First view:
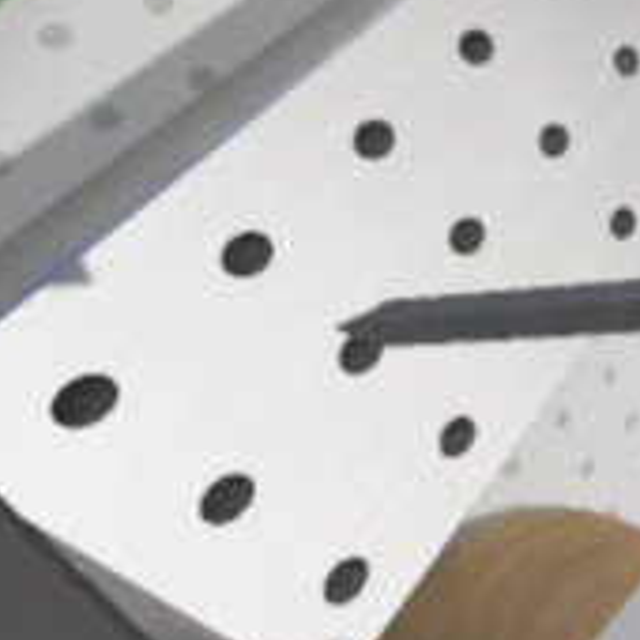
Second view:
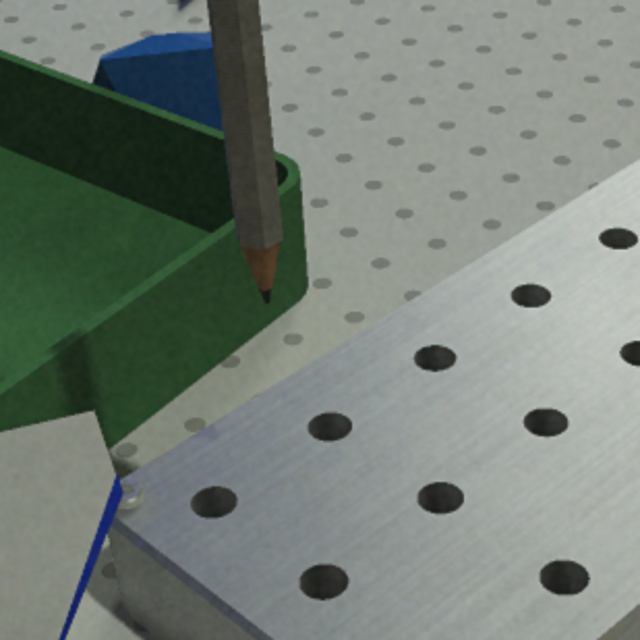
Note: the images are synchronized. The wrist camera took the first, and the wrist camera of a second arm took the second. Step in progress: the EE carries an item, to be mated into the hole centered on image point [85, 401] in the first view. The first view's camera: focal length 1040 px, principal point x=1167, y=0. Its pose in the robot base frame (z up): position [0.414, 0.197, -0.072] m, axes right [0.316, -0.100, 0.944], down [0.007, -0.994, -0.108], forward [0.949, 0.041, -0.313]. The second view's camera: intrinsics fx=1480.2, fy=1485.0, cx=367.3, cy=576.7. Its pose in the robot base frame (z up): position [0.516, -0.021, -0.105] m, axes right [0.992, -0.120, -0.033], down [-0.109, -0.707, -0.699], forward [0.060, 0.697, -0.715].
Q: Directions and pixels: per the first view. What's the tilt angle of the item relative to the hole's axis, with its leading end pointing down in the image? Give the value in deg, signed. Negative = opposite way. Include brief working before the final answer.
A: Leading end at x=336, y=327
50 mm back along its center line: x=599, y=309
If it were straight, that would be at x=605, y=323
The difference has a component of 14.7 px up in the image
At about 8.25 px/mm, that's 14.7 / 8.25 = 1.8 mm
Its tail end leans asin(1.8 / 50) = 2° that way, so its leading end points down in the image
Final answer: 2
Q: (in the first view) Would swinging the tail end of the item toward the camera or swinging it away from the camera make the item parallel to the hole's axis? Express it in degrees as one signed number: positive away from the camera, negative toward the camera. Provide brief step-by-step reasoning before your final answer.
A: If it were straight, the item would be seen about 33° from end-on
It's seen about 32° from end-on
Its tail end leans 33 - 32 = 1° toward the camera, so its leading end points away from the camera
Final answer: 1
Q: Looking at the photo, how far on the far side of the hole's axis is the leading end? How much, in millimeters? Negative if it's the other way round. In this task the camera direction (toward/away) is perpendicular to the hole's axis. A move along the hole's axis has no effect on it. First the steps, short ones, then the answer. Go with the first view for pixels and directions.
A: The first view: leading end at x=336, y=327, hole at x=85, y=401
The second view: leading end at x=267, y=302, hole at x=214, y=502
Let g be the gap along the axis, d the offset away from the first view's camera, and s the offset downward in the first view
s ≈ -10.0 mm
In the first view it looks 23.0 mm out along the axis: 0.45 g + 0.89 d + 0.05 s = 23.0
In the second view it looks 28.9 mm out along the axis: 0.74 g - 0.24 d - 0.63 s = 28.9
Solving: g = 33.6 mm, d = 9.4 mm
Final answer: 9.4
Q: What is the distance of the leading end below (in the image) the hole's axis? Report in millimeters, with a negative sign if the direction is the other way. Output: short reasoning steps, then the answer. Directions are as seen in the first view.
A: Leading end at x=336, y=327, hole at x=85, y=401
Gap along the axis ≈ 33.6 mm
Pushed straight in, it lands at x=184, y=329
Its miss has a component of 75.0 px up in the image
Scale that way ≈ 7.49 px/mm
Offset = 75.0 / 7.49 = 10.0 mm
Final answer: -10.0
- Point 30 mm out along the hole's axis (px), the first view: x=224, y=403
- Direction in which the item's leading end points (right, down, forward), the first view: [-0.93, 0.15, 0.32]
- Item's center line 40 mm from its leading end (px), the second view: x=237, y=46
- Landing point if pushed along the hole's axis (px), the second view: x=283, y=468
